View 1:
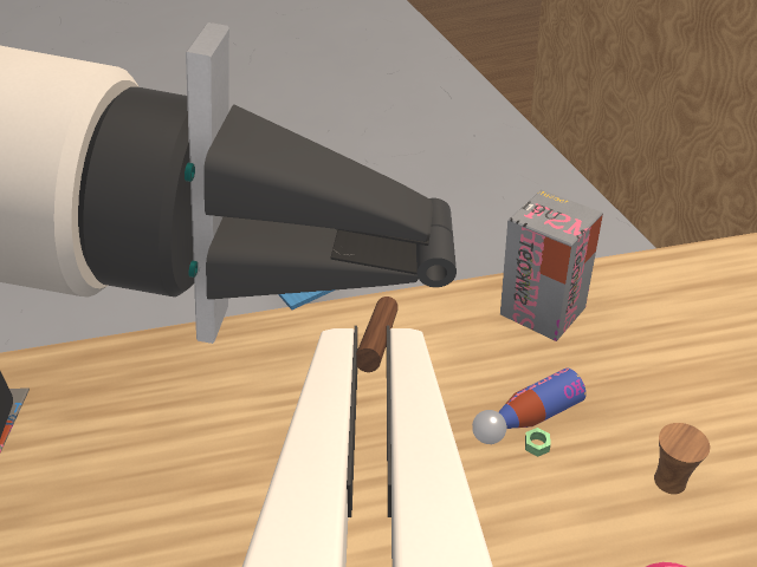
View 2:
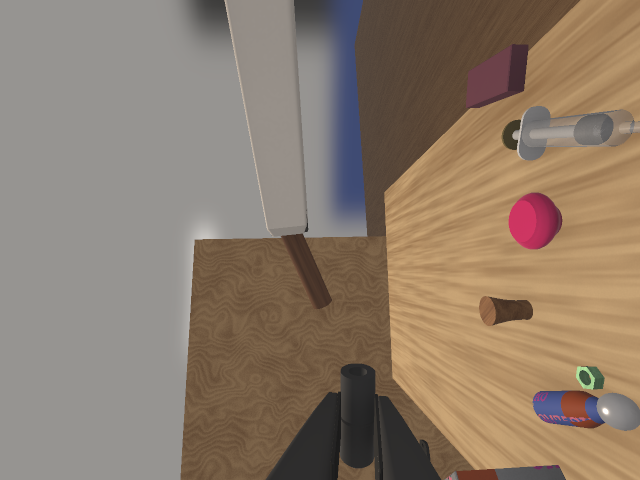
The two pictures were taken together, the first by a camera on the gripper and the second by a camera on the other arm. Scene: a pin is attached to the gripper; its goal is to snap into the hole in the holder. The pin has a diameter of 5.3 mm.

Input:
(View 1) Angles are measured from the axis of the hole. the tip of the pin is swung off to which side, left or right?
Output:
right
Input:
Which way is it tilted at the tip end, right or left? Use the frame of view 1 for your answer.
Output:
right
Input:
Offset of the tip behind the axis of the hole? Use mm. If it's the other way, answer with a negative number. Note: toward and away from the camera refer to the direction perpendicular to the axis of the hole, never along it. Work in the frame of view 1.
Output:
-12.0
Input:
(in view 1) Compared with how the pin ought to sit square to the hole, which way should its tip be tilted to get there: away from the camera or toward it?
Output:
Toward it
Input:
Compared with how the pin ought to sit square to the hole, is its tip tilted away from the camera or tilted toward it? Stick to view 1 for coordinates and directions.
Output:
Away from the camera
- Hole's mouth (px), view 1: (436, 273)
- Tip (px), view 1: (387, 306)
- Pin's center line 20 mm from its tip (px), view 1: (375, 339)
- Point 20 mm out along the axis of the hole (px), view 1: (440, 324)
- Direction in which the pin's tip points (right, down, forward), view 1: [0.13, -0.32, 0.94]
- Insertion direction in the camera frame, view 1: [0.01, -0.67, 0.75]
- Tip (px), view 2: (322, 303)
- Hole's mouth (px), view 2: (357, 371)
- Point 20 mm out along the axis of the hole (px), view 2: (358, 308)
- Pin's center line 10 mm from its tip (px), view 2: (307, 270)
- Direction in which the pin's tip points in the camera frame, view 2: [0.39, 0.90, 0.22]
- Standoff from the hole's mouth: 25.6 mm
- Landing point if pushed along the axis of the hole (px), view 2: (322, 396)
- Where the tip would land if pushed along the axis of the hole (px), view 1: (387, 240)
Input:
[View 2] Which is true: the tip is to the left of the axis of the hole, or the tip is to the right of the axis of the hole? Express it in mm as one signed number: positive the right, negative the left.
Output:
-10.2
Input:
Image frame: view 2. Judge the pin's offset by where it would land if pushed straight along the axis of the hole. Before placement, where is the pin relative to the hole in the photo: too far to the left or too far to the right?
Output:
It's too far to the left.
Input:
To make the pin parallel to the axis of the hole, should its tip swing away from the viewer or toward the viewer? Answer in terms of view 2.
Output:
Toward
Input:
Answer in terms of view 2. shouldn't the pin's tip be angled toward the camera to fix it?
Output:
yes
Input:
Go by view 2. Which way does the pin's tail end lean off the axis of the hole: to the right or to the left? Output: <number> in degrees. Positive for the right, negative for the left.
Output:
-22.1
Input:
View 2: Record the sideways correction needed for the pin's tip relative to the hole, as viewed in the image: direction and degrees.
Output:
Left, 22.1°
